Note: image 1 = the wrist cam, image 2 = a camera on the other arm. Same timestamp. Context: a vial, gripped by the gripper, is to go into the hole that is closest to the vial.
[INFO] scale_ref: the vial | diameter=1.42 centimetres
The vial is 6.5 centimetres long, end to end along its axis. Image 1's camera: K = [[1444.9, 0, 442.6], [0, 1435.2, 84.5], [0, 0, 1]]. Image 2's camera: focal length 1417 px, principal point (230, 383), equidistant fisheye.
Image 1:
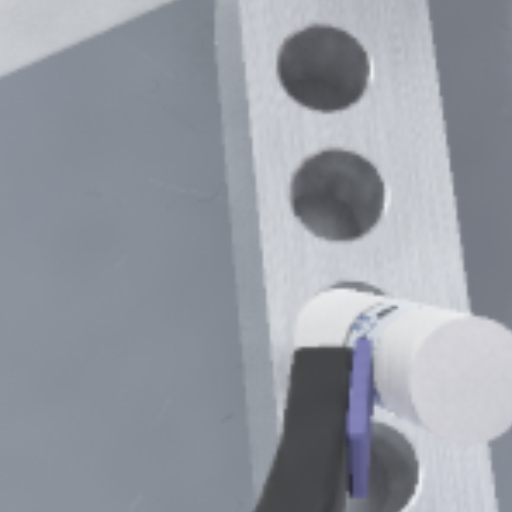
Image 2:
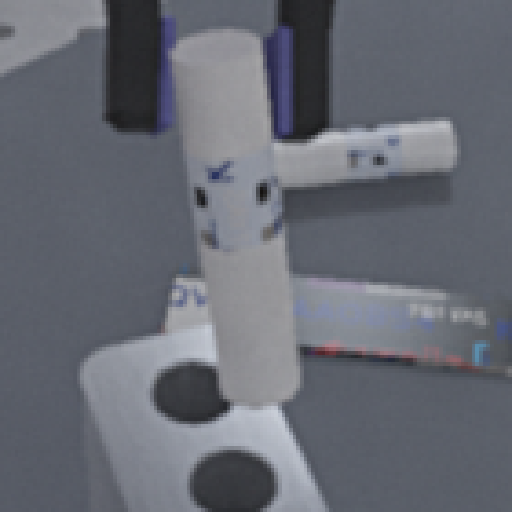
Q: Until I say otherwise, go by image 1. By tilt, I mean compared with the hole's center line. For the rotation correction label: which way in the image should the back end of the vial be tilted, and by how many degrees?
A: Left, 6°

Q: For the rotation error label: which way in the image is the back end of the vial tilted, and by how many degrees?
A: Right, 6°

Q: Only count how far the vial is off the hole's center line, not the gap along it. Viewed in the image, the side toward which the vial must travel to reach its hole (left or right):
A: Right

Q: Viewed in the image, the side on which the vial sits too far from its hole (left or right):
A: Left

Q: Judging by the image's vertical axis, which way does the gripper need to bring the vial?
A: Up

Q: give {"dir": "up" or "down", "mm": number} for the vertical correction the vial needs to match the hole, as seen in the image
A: {"dir": "up", "mm": 5}

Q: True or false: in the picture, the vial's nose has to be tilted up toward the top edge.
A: False
